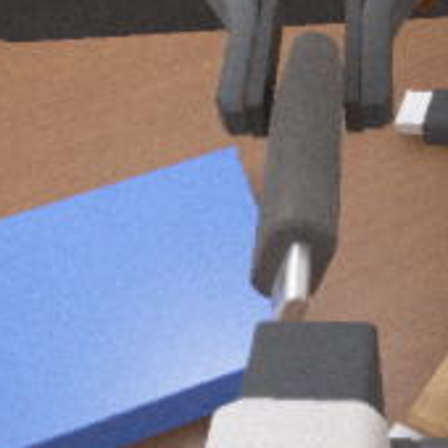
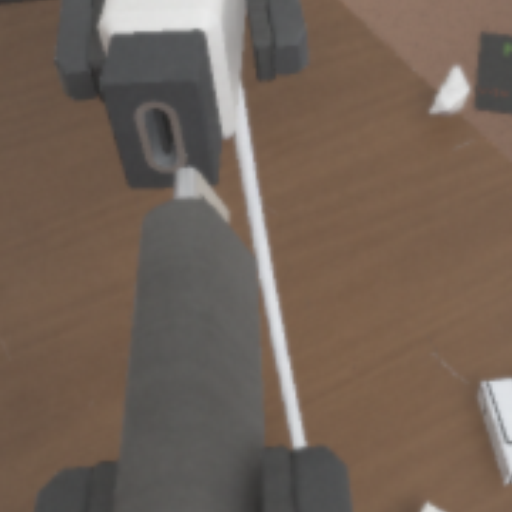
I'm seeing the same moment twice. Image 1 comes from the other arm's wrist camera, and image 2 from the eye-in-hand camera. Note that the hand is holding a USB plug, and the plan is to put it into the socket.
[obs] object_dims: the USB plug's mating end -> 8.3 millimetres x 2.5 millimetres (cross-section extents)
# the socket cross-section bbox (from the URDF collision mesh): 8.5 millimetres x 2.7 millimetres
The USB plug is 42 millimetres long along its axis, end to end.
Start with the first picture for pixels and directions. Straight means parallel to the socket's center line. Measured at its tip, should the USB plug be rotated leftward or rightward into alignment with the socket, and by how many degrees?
Leftward, 5.1°

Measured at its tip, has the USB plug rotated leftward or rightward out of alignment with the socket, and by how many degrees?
Rightward, 5.1°
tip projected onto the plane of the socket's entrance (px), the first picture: (275, 382)
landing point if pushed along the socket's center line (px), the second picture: (207, 145)

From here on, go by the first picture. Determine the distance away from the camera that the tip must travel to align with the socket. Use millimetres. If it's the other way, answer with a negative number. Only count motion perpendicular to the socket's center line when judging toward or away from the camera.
-2.4
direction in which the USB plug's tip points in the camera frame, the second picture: [-0.05, -0.66, 0.75]

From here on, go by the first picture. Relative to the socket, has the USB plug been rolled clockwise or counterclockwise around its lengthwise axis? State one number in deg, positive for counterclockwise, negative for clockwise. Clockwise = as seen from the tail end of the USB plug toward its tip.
22.8

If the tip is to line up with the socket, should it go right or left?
right

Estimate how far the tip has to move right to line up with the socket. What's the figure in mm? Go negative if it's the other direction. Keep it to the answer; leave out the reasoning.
4.3
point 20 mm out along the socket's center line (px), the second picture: (135, 291)
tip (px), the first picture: (287, 322)
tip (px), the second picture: (202, 193)
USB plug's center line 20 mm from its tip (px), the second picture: (198, 355)
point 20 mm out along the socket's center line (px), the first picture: (347, 220)
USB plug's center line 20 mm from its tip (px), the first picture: (299, 178)
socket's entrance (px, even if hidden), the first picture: (325, 375)

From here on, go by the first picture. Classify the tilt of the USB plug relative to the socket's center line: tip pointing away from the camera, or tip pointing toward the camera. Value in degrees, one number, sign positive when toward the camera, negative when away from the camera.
-2.9

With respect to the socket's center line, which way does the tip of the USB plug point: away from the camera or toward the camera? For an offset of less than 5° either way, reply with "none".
none
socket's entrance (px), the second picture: (161, 138)
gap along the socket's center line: 7.0 mm
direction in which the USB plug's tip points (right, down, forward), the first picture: [0.00, 0.71, -0.71]

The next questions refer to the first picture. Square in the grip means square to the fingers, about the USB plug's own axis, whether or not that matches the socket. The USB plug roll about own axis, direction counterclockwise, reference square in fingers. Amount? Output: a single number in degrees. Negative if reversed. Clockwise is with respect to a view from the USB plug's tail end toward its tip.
22.8
